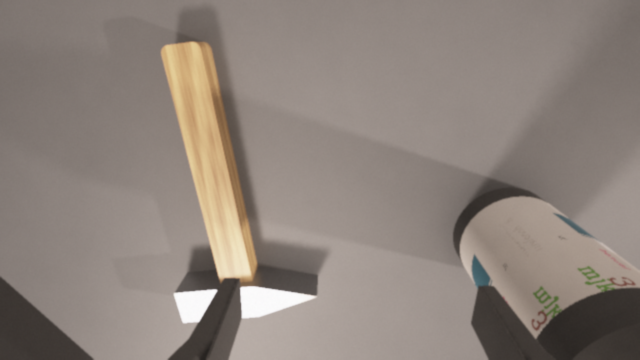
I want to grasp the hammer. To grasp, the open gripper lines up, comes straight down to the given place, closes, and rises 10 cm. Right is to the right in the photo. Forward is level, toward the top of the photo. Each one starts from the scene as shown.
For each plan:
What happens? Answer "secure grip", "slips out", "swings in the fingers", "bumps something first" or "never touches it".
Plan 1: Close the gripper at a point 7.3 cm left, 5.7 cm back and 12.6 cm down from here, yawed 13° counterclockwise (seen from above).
secure grip
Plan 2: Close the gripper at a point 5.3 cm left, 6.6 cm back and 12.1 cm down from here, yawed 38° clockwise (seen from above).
bumps something first
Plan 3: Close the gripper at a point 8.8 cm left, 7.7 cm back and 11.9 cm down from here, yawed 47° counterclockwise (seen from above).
bumps something first
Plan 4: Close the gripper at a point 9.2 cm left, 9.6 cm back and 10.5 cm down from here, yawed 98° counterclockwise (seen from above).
never touches it
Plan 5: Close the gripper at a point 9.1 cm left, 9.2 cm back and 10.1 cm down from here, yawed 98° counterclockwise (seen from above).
never touches it
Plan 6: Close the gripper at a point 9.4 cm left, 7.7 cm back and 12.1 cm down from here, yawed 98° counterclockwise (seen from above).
secure grip
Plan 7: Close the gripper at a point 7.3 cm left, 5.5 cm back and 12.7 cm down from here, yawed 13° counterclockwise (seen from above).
secure grip
